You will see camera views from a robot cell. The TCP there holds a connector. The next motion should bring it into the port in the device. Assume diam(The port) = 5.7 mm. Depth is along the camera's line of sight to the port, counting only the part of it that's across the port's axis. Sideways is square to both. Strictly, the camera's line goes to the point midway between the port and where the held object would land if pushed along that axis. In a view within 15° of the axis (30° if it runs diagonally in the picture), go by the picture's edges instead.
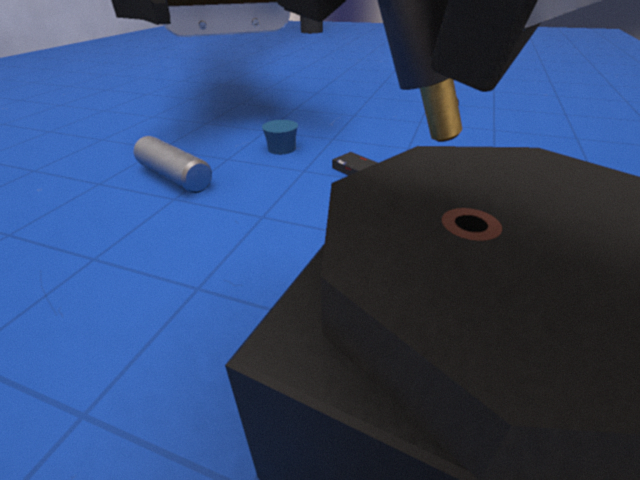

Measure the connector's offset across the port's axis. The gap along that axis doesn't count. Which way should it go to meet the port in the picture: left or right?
Right
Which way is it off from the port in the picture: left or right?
Left
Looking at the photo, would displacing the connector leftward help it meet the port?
No
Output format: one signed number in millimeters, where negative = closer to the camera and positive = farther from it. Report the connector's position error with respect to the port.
7.6
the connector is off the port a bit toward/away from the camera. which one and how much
away, 7.6 mm
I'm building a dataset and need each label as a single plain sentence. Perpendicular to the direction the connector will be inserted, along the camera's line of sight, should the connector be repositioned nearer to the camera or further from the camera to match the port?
It should be repositioned nearer to the camera.
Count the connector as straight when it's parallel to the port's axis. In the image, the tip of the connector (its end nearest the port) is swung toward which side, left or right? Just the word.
right
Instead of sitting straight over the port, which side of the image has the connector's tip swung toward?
Right
